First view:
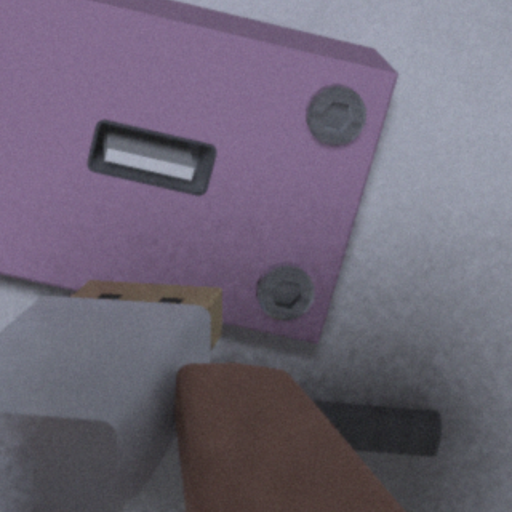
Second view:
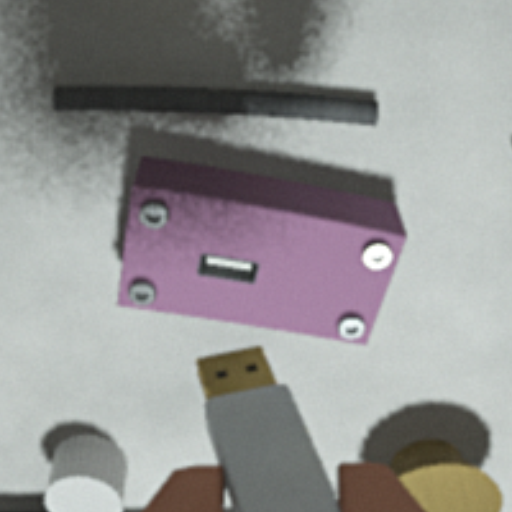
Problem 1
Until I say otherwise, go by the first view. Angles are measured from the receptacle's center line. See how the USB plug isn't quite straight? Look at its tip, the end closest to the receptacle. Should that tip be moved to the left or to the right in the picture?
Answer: Left
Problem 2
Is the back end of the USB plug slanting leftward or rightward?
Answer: It slants leftward.
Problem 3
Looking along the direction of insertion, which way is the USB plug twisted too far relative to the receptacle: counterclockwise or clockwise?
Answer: counterclockwise
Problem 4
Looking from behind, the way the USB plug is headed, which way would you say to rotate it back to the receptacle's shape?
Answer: Clockwise.
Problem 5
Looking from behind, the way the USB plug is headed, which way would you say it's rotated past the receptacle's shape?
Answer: Counterclockwise.
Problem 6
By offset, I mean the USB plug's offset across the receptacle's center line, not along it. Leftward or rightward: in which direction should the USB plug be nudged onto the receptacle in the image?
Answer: Rightward
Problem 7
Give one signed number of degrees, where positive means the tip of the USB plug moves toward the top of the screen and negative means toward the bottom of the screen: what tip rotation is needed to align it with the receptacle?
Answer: 4
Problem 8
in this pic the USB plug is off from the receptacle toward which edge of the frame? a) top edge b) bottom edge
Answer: b
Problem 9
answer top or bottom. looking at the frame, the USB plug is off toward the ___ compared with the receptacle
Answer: bottom
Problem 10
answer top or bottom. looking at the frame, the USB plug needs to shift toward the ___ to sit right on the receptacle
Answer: top
